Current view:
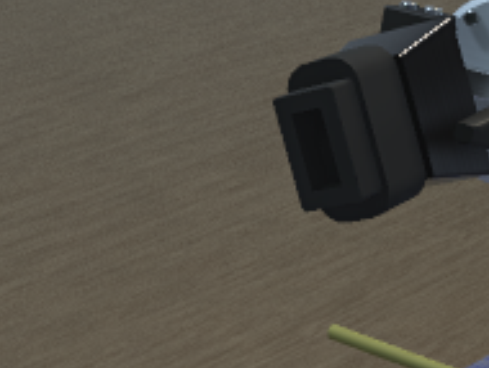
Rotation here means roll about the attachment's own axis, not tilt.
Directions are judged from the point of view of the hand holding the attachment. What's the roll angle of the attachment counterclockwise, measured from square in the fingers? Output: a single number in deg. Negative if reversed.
-26
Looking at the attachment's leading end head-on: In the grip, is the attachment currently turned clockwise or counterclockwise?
Counterclockwise
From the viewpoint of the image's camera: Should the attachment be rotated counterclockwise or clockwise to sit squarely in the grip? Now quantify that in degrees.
Clockwise, 26°
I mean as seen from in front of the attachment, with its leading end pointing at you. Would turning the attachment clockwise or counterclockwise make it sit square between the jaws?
Clockwise
